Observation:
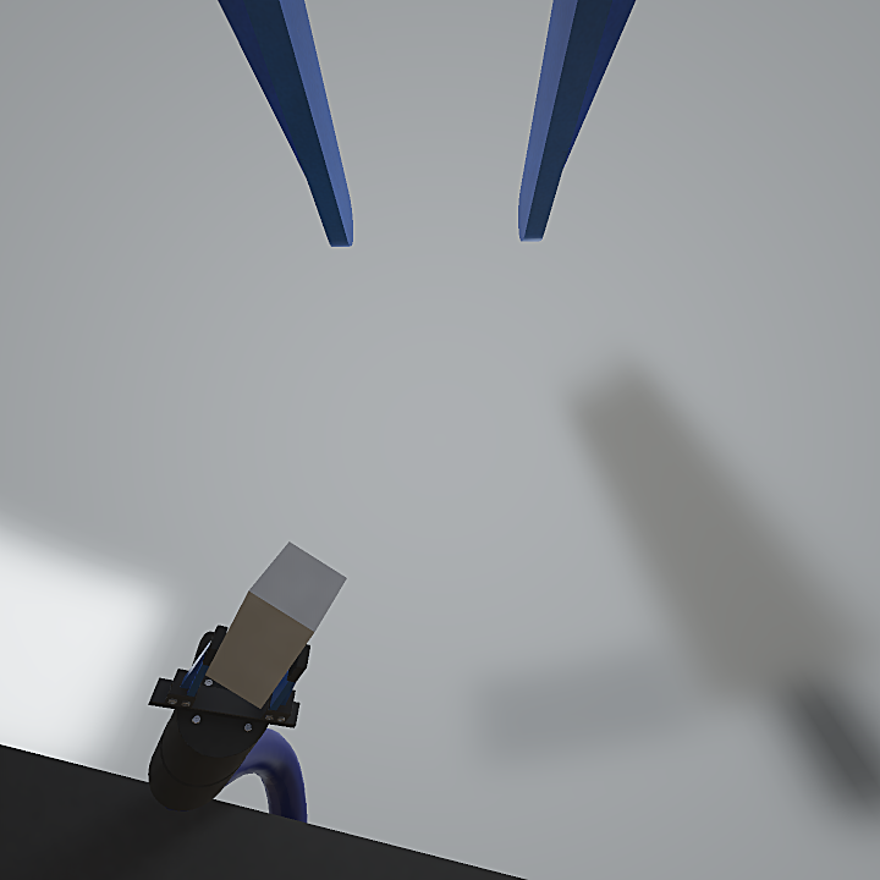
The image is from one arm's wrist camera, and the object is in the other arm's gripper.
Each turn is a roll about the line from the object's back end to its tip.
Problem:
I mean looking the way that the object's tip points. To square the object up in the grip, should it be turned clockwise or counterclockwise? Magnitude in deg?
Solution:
20 degrees clockwise
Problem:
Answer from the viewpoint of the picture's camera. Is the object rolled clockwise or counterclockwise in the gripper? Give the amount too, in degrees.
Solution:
20 degrees clockwise
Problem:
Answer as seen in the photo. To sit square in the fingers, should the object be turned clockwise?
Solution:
no
